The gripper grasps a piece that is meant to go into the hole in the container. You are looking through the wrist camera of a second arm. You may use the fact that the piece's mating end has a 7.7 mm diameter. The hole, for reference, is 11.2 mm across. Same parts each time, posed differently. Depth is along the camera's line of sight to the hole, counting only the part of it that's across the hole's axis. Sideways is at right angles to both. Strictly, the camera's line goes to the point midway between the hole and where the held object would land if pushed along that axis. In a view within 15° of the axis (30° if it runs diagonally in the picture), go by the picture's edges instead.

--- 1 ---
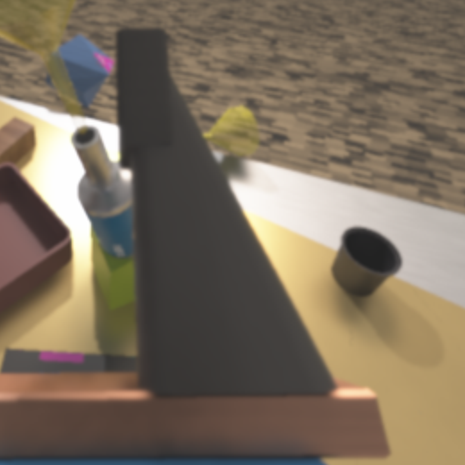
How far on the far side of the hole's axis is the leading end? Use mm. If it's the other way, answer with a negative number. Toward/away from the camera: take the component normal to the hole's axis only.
0

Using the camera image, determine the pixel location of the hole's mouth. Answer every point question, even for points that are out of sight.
[85, 135]

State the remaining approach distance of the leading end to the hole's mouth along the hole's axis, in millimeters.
5 mm

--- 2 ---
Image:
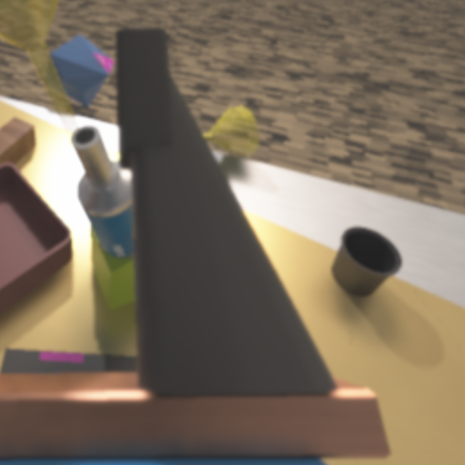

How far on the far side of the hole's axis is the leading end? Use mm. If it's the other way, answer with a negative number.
-6

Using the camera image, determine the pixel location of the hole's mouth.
[85, 135]

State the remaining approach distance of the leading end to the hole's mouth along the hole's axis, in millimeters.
13 mm

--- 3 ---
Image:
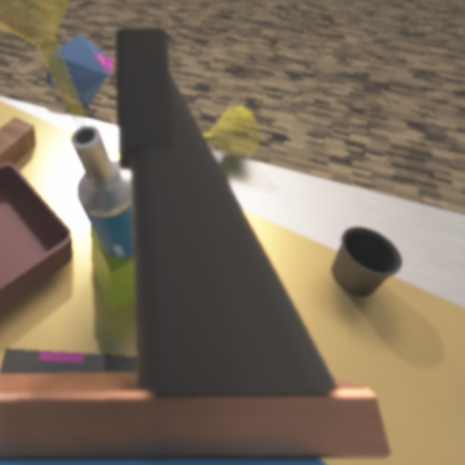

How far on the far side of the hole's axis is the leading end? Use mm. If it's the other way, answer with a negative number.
-1

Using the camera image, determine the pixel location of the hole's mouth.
[85, 135]

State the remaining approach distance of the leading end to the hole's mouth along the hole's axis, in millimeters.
11 mm

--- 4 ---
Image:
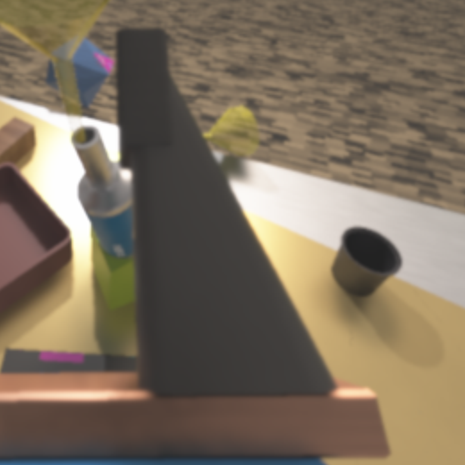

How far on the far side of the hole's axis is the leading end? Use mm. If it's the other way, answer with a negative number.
-8

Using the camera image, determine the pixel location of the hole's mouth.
[85, 135]

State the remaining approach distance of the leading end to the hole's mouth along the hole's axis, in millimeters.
8 mm

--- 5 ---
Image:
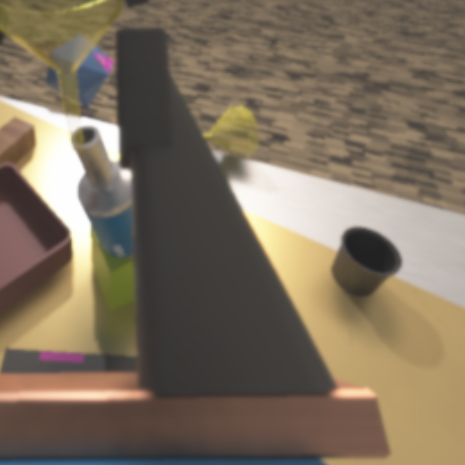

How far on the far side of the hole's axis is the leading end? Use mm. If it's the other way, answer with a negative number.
-7

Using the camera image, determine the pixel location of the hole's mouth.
[85, 135]

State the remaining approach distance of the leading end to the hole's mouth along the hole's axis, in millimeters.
1 mm

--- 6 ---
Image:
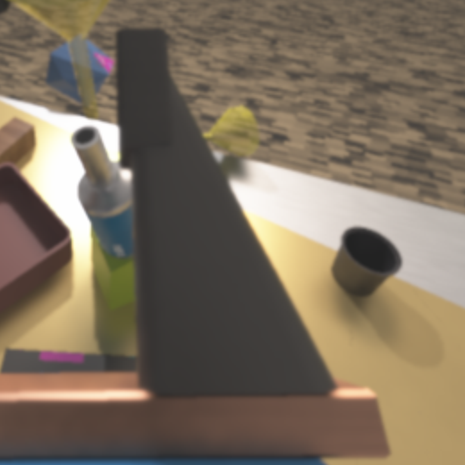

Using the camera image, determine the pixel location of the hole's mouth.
[85, 135]

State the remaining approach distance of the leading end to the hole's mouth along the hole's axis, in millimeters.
11 mm

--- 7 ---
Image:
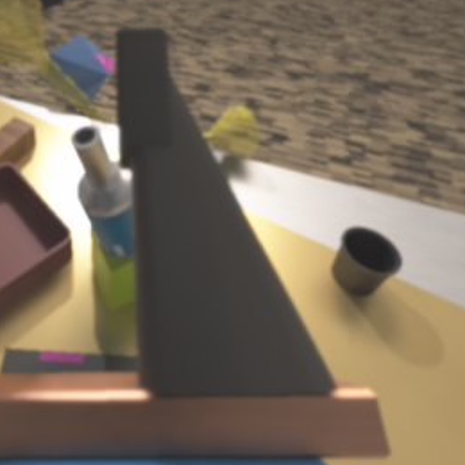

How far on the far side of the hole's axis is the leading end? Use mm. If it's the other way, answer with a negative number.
-10

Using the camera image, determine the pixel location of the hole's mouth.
[85, 135]

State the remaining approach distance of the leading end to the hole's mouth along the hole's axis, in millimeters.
11 mm

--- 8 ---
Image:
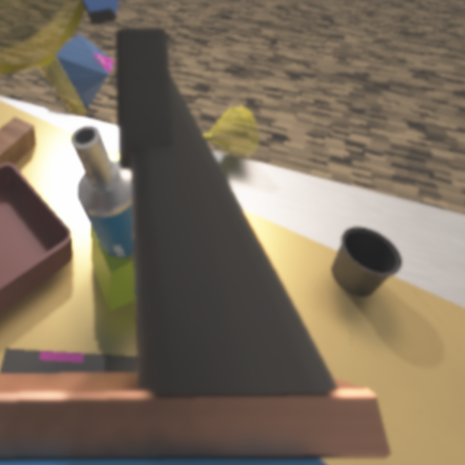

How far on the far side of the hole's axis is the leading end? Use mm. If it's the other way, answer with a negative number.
-3

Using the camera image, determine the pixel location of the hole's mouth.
[85, 135]

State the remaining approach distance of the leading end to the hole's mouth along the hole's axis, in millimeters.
18 mm
